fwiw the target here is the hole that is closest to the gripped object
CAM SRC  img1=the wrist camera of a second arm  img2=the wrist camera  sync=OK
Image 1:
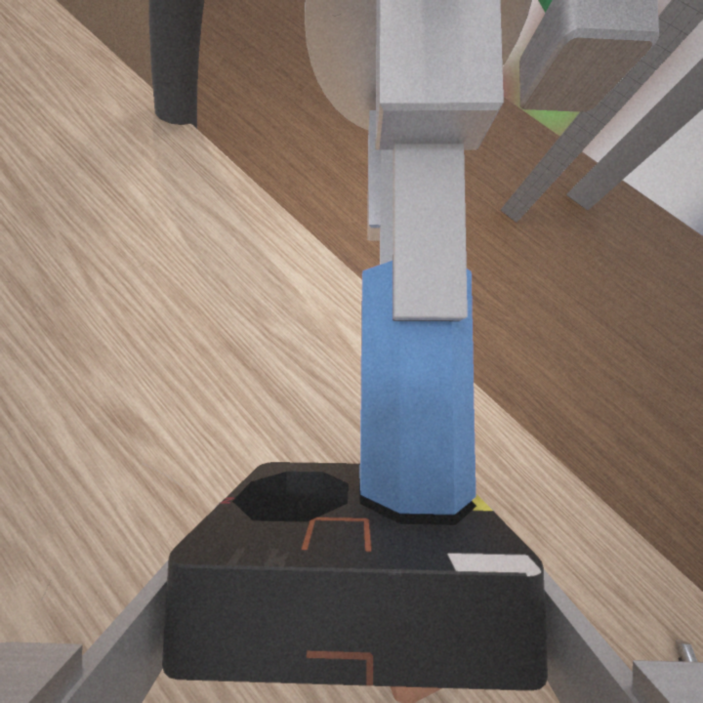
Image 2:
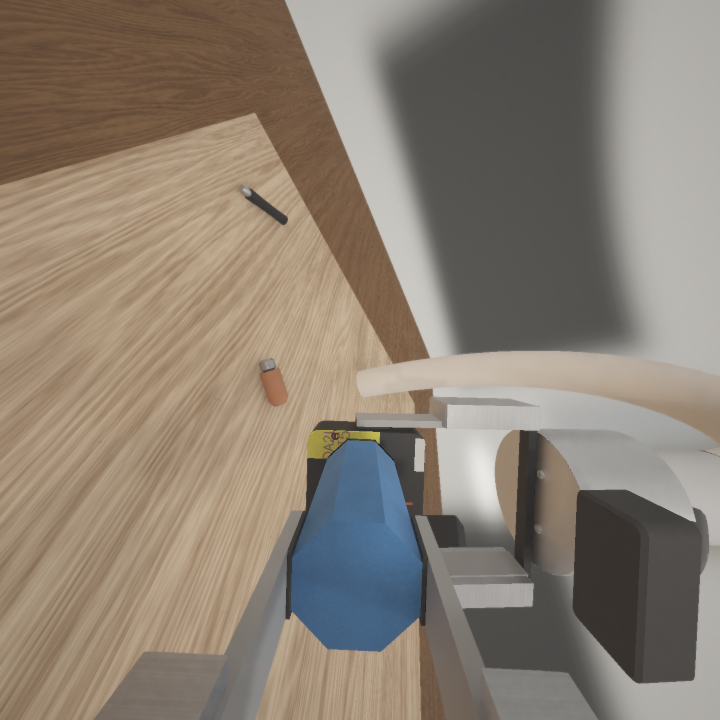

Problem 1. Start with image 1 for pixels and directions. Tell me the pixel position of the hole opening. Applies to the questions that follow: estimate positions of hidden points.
x=413, y=493
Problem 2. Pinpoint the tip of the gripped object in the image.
x=413, y=485
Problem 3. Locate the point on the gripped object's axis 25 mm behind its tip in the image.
x=412, y=413
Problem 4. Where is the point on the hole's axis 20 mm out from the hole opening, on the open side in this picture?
x=412, y=435
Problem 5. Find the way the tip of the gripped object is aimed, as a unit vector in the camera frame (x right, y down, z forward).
[-0.01, 1.00, -0.07]
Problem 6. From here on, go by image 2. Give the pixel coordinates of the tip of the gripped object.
x=360, y=473
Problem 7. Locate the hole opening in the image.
x=360, y=471
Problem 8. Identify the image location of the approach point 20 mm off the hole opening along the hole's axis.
x=359, y=488
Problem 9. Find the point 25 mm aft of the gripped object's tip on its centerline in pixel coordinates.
x=359, y=497
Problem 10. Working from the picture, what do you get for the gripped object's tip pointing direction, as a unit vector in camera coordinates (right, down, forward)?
[0.02, -0.02, 1.00]
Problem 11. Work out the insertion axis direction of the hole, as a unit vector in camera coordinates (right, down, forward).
[0.02, -0.02, 1.00]
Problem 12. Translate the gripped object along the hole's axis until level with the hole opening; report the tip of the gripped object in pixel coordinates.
x=360, y=471
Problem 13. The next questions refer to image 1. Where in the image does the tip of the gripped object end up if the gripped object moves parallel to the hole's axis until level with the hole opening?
x=413, y=493
